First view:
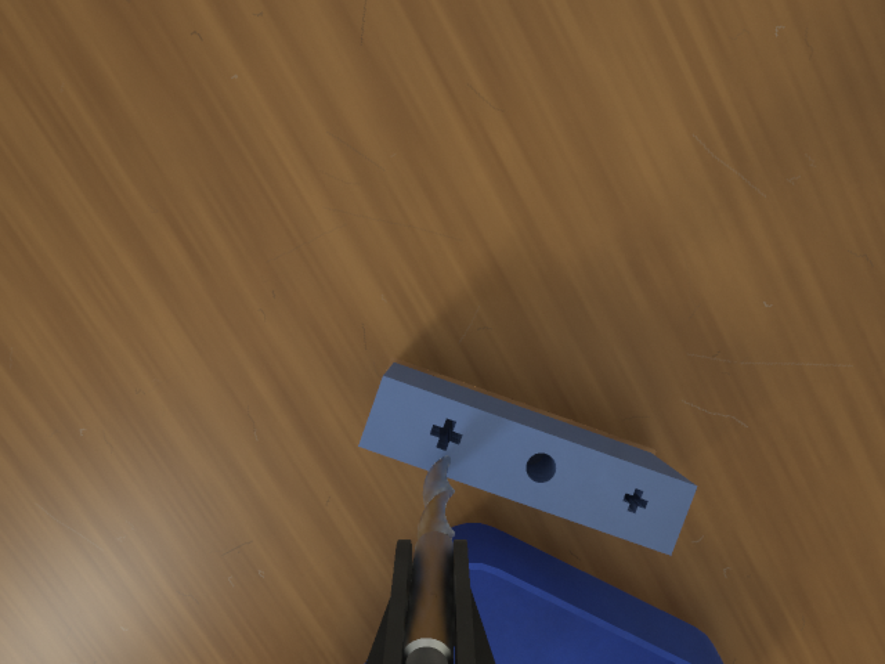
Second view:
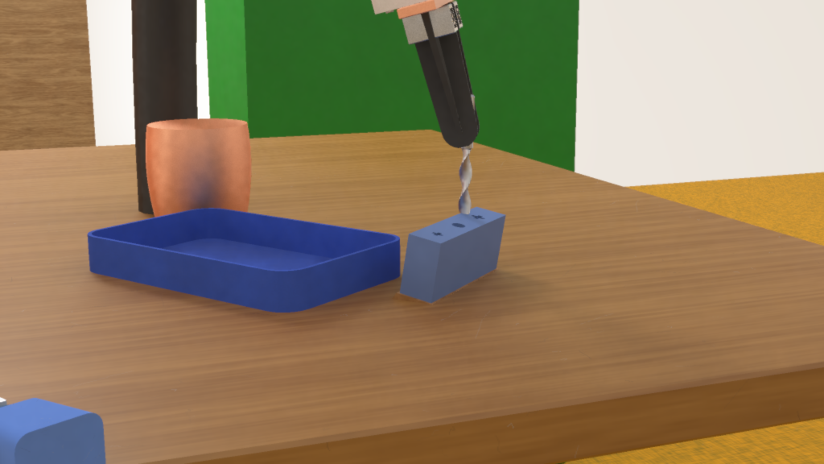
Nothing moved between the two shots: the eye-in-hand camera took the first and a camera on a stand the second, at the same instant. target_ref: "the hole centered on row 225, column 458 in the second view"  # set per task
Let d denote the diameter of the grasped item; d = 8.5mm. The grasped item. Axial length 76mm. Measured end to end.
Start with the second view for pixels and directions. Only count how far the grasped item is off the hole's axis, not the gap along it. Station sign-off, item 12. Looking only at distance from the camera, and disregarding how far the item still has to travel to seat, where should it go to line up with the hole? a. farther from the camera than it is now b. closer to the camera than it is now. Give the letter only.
b
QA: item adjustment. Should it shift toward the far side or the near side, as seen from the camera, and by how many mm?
Near side, 29 mm
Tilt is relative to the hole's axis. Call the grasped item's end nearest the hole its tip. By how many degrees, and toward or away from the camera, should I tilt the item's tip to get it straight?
2 degrees, away from the camera.
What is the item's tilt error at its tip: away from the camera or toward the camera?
The tip is off by 2° toward the camera.
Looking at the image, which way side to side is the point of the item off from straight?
Right
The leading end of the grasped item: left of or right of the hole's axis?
right
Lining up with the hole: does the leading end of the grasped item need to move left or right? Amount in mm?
2 mm left
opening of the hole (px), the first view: [541, 467]
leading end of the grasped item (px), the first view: [440, 467]
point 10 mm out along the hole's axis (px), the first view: [547, 478]
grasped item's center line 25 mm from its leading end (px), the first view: [437, 509]
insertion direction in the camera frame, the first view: [0.00, -0.05, 1.00]
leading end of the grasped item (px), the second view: [464, 212]
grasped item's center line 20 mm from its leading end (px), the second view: [465, 182]
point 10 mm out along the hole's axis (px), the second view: [461, 209]
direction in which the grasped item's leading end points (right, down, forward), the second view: [-0.02, 0.97, 0.24]
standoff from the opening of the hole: 1 mm
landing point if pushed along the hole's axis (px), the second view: [464, 213]
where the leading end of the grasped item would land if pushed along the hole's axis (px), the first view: [440, 466]
